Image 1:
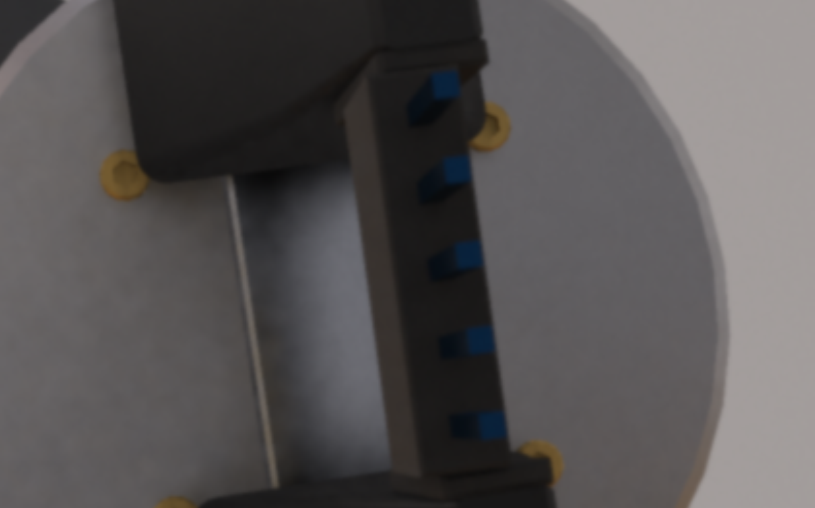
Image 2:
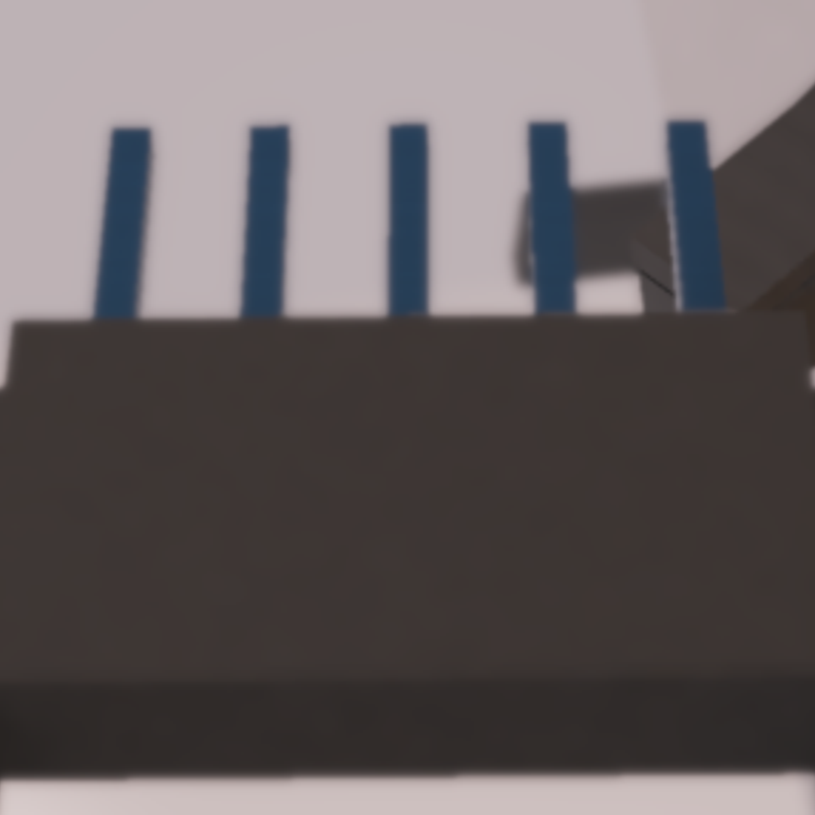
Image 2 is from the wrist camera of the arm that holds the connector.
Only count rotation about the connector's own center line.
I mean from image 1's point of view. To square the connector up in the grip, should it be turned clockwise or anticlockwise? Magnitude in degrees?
anticlockwise, 1°

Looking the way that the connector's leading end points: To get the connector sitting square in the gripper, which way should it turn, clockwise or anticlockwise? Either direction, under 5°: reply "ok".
ok

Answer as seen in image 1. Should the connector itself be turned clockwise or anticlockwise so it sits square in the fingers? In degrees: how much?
anticlockwise, 1°
